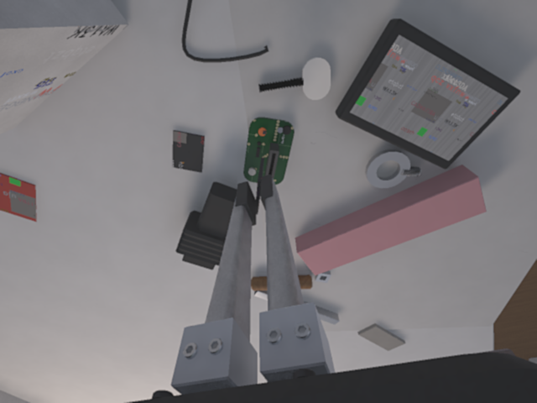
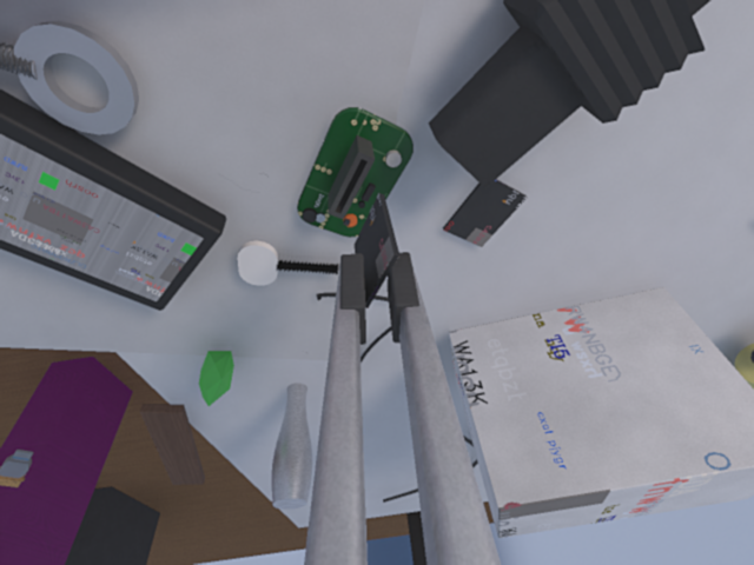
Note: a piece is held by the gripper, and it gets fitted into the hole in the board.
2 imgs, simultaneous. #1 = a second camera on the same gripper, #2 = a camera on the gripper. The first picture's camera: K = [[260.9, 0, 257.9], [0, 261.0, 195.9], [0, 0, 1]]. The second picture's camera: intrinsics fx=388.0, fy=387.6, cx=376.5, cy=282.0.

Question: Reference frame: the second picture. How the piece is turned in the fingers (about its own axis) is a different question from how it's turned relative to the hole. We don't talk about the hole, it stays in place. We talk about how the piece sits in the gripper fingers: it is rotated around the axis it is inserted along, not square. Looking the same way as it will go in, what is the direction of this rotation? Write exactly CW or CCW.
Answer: CW
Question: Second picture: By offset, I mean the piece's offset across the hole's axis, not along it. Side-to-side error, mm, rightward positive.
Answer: 5.3 mm
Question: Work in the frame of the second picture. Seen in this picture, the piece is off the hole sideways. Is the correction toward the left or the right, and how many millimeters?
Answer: Toward the left, 5.3 mm
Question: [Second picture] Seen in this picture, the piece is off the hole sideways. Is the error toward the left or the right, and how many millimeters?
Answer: Toward the right, 5.3 mm
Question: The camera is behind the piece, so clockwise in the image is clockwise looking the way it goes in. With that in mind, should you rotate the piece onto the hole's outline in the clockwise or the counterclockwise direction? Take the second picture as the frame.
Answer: Rotate it in the clockwise direction.
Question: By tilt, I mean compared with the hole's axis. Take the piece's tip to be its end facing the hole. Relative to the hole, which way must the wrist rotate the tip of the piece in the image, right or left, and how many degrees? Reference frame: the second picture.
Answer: Right, 2 degrees
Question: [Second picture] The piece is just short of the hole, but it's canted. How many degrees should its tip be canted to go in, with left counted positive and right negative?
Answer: -2°
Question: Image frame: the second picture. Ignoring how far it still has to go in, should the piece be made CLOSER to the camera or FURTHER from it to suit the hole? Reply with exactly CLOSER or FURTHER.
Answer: CLOSER
